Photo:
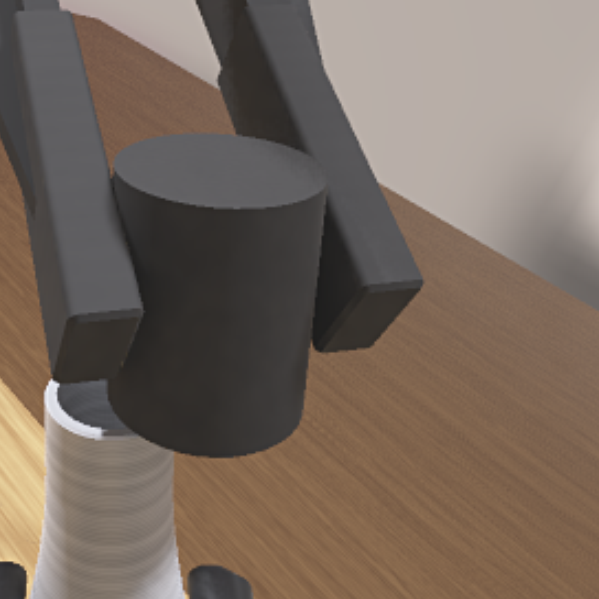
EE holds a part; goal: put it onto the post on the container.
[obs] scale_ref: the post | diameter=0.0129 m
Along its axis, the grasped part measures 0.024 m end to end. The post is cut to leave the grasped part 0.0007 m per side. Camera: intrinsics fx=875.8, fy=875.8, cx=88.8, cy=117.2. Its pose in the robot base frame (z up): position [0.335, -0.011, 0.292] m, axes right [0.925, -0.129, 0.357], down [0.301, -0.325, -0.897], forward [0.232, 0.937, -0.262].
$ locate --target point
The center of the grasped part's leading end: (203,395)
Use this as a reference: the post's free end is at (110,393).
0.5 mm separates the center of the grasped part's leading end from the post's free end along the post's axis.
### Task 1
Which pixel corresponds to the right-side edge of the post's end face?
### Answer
(176,397)
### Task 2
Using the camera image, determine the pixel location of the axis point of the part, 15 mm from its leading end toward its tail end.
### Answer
(213,254)
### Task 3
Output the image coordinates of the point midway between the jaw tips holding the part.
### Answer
(237,336)
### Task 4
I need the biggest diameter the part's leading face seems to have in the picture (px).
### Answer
197
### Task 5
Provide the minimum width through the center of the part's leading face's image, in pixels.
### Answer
115
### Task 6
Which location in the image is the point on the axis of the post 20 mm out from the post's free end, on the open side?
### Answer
(113,207)
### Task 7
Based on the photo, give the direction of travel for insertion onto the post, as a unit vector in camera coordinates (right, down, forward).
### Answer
[-0.01, 0.94, 0.33]
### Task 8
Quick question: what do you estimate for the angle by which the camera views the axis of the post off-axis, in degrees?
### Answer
53
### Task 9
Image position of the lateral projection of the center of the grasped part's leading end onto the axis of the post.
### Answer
(110,389)
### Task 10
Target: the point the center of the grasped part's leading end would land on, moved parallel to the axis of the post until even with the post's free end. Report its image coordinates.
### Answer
(203,399)
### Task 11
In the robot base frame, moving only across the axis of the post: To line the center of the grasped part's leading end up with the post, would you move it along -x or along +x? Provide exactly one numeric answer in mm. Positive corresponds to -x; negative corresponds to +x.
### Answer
8
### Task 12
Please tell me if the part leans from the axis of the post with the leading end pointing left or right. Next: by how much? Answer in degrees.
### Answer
1° left
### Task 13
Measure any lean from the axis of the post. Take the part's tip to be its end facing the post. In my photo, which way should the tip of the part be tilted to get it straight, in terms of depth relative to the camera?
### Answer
Away from the camera
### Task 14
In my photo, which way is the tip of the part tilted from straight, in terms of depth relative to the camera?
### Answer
Toward the camera
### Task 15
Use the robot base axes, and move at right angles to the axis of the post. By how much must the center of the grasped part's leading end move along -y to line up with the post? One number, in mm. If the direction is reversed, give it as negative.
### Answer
-2
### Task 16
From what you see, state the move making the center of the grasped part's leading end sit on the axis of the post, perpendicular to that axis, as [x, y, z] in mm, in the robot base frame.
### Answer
[-8.2, 1.9, -3.1]
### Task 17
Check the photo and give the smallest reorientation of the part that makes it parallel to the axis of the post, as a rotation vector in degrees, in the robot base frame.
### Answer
[2, -1, 1]
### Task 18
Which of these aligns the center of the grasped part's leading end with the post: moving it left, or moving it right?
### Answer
Left
